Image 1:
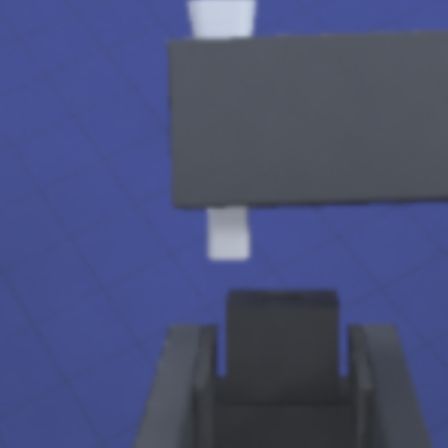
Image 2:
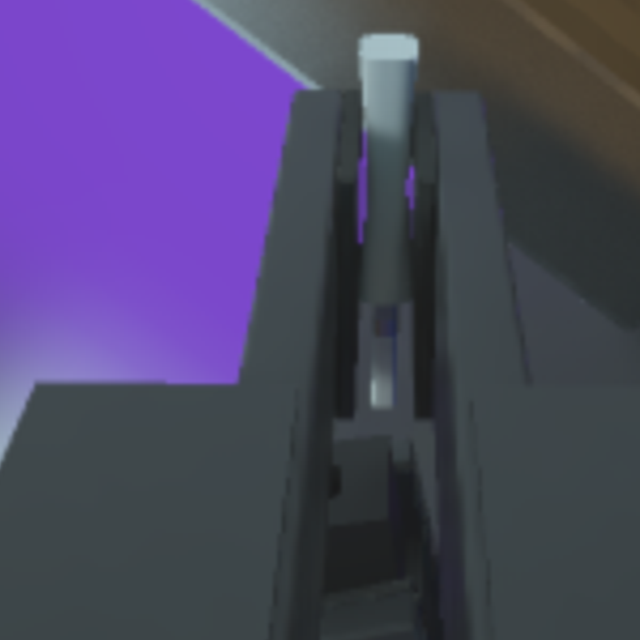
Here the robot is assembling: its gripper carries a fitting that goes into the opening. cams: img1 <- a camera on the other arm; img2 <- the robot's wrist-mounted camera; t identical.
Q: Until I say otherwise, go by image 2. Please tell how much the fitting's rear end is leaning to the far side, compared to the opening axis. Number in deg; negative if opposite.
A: 1
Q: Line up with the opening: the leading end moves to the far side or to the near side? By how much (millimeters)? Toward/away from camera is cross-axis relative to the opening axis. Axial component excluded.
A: 6 mm to the near side
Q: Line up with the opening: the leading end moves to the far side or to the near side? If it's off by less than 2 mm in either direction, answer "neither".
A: near side
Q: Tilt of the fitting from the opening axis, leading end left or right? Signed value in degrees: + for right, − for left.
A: -8
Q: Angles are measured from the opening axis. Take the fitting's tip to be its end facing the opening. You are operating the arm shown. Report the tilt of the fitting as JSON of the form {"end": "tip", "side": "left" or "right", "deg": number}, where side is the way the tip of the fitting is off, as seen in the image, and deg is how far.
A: {"end": "tip", "side": "left", "deg": 8}
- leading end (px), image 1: (229, 258)
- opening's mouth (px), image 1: (282, 297)
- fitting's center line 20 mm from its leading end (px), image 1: (224, 99)
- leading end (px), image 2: (384, 395)
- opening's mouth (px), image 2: (327, 482)
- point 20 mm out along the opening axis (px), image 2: (294, 269)
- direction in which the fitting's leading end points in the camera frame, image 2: [-0.02, 0.98, 0.19]
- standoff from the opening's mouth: 4 mm
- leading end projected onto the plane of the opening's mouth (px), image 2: (390, 434)
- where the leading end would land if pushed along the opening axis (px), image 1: (229, 289)
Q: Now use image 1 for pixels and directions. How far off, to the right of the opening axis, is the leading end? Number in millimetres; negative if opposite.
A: -7
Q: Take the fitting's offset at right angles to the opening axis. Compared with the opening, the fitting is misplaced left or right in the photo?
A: Left
